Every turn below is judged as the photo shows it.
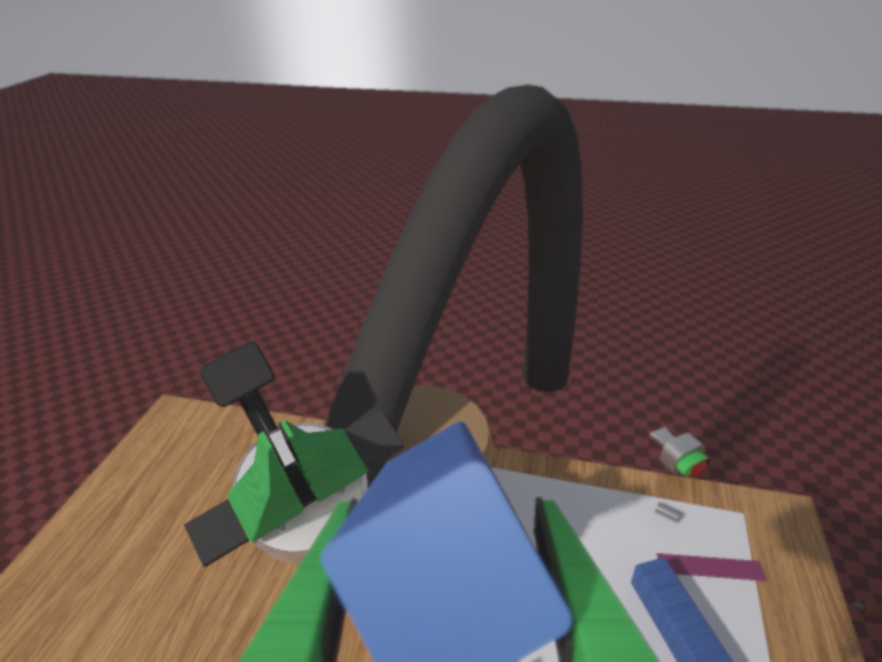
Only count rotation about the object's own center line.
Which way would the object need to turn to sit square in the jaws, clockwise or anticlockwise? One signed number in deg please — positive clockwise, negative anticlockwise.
29.3

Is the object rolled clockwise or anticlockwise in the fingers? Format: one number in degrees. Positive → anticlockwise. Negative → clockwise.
29.3
